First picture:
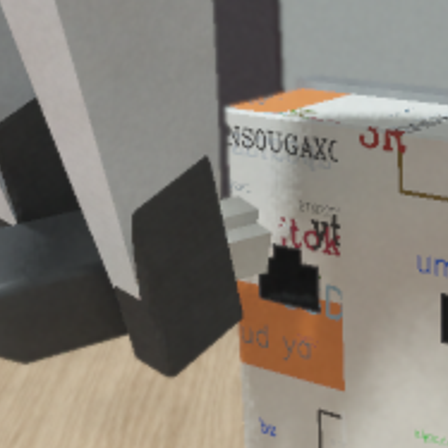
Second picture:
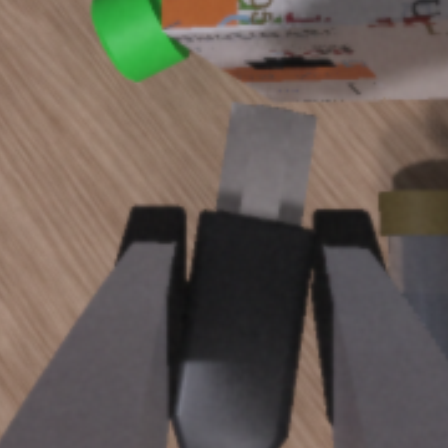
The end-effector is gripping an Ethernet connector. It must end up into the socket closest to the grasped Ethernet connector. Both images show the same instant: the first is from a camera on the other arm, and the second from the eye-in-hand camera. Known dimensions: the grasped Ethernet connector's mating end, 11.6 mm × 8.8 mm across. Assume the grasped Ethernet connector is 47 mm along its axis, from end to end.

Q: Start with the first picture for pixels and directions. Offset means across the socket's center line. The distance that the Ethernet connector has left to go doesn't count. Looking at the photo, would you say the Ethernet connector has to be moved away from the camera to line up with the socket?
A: Yes
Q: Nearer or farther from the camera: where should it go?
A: farther
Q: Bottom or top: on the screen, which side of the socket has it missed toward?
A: top
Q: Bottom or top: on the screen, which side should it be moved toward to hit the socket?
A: bottom
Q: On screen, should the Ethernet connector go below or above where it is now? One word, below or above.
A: below
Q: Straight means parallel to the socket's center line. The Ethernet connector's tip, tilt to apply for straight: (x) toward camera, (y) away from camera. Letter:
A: y
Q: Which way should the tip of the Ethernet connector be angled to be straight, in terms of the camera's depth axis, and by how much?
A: Away from the camera, 8.4°
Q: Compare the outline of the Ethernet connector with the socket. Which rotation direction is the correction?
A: Counterclockwise
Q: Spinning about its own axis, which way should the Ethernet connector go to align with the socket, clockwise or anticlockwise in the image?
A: It should go anticlockwise.
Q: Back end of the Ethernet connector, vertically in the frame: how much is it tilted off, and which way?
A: 3.9°, up
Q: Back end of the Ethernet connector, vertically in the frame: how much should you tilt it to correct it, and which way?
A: 3.9°, down
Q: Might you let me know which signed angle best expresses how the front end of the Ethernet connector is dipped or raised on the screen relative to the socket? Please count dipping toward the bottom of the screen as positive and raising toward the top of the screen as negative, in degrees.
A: +3.9°
